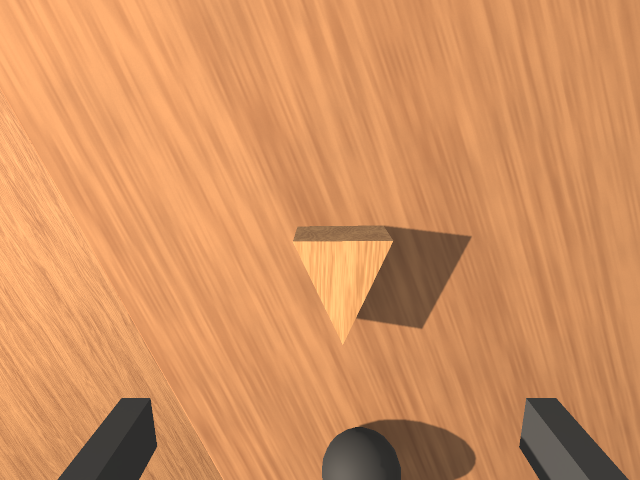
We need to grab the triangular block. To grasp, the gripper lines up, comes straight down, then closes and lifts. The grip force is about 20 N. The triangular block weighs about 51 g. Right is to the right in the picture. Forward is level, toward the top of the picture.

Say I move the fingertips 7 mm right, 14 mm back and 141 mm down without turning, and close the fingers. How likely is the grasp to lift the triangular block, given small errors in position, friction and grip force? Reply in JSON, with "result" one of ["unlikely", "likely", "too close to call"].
{"result": "too close to call"}

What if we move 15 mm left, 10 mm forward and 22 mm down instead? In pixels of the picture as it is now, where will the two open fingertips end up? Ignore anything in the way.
(133, 338) and (437, 337)
